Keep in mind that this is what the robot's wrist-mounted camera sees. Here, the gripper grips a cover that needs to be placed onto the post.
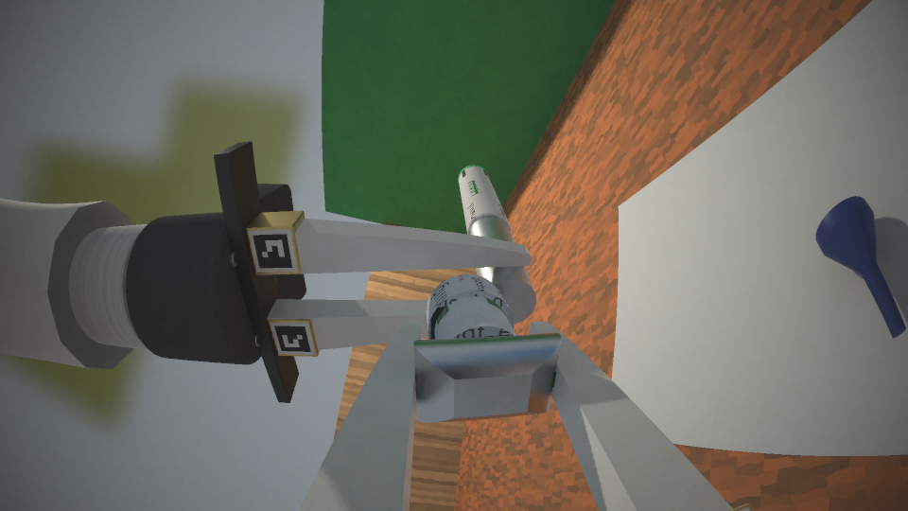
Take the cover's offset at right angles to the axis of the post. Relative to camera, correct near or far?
Far

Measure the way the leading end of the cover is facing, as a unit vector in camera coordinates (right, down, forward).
[-0.11, -0.30, 0.95]

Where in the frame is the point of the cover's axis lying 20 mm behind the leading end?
(475, 342)

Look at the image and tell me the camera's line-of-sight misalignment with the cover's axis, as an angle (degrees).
27

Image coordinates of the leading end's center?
(465, 310)

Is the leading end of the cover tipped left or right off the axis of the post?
Left

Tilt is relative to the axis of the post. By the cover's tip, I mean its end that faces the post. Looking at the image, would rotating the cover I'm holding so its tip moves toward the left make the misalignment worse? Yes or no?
Yes

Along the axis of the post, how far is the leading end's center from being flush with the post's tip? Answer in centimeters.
0.38 cm

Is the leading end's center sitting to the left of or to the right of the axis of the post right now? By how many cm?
1.45 cm left

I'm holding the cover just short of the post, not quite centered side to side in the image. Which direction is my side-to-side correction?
Rightward.

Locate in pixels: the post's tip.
(509, 303)

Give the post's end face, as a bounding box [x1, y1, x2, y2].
[482, 279, 536, 325]

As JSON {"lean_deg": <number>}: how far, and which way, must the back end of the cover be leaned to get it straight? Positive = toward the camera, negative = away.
{"lean_deg": -8}

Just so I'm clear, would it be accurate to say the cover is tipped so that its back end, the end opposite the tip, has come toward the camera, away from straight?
Yes

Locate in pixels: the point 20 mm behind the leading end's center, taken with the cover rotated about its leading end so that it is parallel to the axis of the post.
(469, 351)

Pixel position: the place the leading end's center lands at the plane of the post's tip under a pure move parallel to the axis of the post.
(464, 303)
